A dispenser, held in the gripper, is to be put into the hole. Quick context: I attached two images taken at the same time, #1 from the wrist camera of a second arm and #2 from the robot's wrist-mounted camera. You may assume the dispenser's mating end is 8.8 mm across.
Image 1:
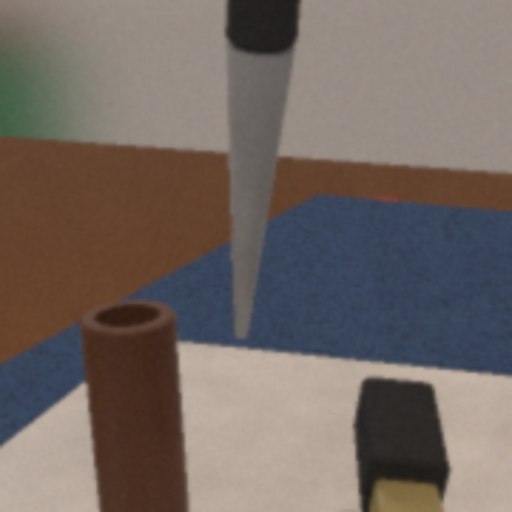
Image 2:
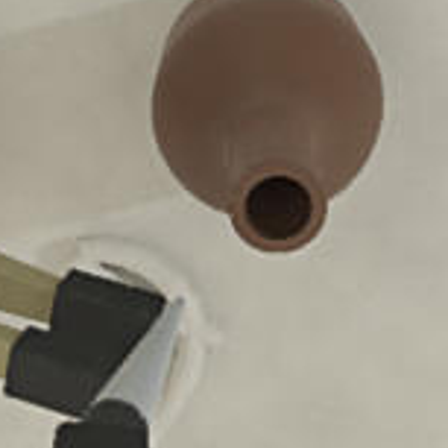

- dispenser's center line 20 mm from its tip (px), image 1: [249, 205]
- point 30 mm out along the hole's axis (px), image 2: [285, 269]
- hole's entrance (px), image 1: [127, 315]
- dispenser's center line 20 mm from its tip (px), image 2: [152, 356]
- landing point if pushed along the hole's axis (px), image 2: [179, 300]
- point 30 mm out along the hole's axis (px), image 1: [110, 118]
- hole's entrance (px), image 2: [278, 208]
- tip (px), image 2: [179, 301]
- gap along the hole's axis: 0.3 mm
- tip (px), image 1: [241, 335]
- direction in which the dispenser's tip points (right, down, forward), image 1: [-0.08, 0.88, 0.47]
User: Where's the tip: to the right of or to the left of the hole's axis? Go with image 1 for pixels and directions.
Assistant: right
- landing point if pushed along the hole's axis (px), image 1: [241, 337]
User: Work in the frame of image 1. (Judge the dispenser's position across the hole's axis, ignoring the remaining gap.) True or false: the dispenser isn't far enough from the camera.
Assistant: True
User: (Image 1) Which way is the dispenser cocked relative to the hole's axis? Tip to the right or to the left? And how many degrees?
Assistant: 5 degrees left
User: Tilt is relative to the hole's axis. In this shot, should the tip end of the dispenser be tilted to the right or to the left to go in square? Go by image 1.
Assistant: It should be tilted to the right.
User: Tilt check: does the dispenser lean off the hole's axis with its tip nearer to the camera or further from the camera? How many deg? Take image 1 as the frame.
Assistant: 9 degrees further
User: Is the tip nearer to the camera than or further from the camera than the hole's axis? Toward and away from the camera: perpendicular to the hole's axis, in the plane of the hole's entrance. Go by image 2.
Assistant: further
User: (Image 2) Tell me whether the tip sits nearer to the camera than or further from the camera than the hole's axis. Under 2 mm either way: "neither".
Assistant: further
